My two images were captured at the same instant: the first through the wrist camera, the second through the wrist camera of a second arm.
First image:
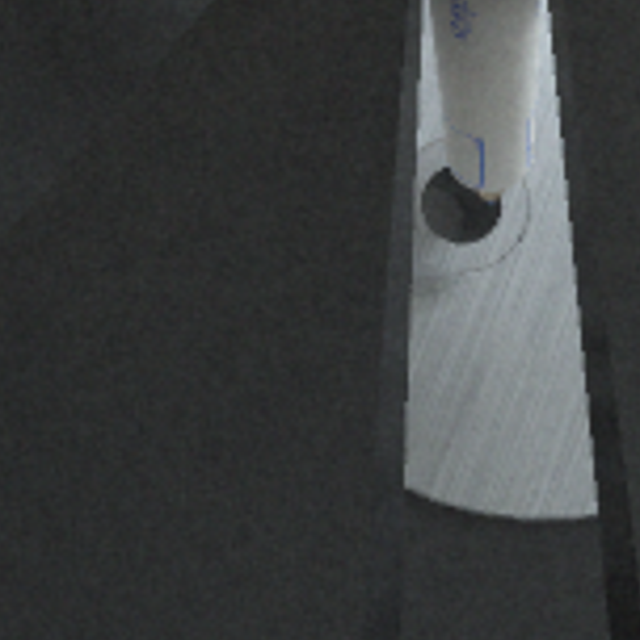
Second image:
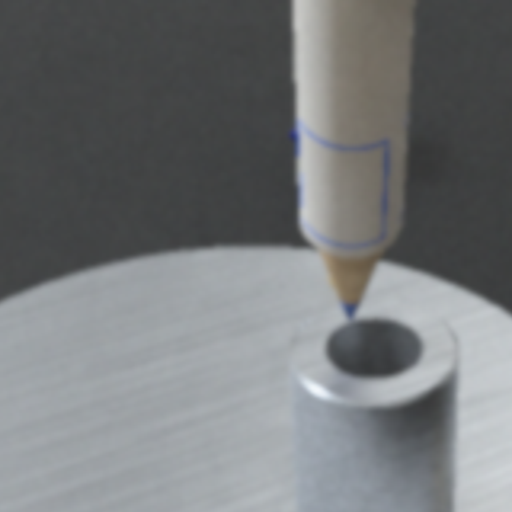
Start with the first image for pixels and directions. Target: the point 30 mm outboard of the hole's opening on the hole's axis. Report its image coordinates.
(515, 176)
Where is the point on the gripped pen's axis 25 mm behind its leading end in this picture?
(488, 130)
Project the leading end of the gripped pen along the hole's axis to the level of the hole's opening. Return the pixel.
(486, 202)
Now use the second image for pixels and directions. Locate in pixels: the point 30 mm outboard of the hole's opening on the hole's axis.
(373, 116)
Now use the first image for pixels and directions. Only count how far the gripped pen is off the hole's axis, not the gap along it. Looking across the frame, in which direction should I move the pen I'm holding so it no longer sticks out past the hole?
To the left.
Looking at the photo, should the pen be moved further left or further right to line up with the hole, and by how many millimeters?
Further left, 3.4 mm
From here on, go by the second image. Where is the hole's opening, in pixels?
(374, 347)
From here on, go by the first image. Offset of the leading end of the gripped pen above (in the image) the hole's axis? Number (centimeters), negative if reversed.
0.03
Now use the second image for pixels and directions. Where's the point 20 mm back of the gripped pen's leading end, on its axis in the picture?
(351, 204)
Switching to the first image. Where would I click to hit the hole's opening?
(461, 204)
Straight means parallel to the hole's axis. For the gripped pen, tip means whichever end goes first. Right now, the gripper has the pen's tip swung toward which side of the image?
Right
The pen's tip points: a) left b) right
b
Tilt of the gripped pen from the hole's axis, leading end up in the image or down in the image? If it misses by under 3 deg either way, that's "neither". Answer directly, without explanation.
Down
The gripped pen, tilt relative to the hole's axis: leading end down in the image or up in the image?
Down
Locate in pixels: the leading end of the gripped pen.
(490, 200)
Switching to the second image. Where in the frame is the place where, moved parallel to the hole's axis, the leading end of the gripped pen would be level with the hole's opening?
(350, 336)
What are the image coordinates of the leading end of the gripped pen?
(350, 315)
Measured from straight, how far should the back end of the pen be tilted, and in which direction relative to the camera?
19°, away from the camera
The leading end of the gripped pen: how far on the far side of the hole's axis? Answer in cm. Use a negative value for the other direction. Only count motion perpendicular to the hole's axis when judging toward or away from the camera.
0.21
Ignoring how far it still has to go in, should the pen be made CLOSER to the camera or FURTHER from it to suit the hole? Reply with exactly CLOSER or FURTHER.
CLOSER
